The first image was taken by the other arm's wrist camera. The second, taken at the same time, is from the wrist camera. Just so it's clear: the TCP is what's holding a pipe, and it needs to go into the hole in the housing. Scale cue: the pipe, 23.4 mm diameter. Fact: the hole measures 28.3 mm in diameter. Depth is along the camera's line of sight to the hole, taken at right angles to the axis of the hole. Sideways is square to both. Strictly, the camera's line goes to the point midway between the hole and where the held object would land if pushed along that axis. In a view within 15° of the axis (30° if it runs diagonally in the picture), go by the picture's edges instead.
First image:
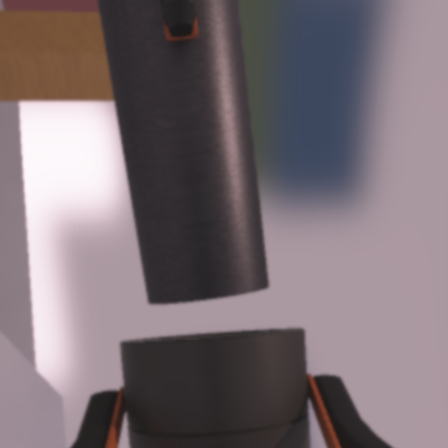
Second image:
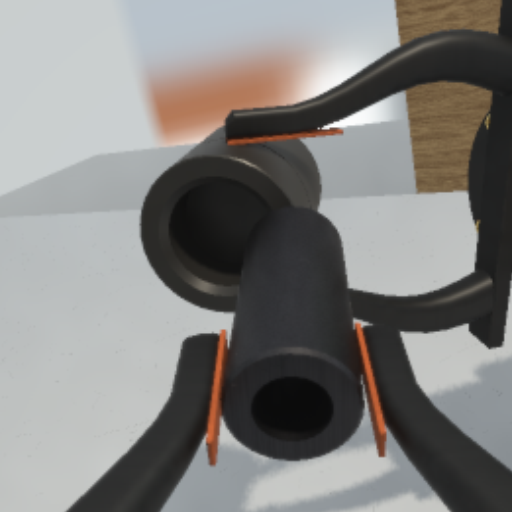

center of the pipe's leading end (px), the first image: (208, 294)
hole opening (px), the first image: (212, 334)
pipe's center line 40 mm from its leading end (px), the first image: (176, 61)
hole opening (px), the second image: (219, 238)
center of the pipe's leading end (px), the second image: (294, 252)
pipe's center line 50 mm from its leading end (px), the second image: (292, 376)
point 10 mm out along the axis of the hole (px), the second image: (209, 253)
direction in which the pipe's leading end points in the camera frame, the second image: [0.01, -0.52, 0.86]
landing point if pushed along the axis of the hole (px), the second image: (298, 240)
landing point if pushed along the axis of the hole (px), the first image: (211, 337)

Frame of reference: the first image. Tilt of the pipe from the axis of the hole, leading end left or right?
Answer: right

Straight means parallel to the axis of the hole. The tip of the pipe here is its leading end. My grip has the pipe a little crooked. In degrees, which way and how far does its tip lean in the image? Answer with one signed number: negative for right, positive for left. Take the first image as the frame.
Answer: -3.7°

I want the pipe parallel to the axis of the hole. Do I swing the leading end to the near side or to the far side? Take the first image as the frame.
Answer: near side

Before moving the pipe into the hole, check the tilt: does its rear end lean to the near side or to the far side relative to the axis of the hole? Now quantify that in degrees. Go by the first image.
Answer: near side, 7.5°

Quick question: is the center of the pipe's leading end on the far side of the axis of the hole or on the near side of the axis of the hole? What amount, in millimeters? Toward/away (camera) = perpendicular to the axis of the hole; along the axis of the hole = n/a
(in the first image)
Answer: near side, 20.4 mm

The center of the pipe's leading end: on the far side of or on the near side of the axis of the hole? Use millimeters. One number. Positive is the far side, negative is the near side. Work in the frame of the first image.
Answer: -20.4

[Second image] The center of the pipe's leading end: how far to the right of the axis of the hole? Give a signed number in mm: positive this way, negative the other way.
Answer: 17.7

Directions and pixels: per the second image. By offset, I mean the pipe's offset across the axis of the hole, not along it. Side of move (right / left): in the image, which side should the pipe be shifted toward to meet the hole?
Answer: Left
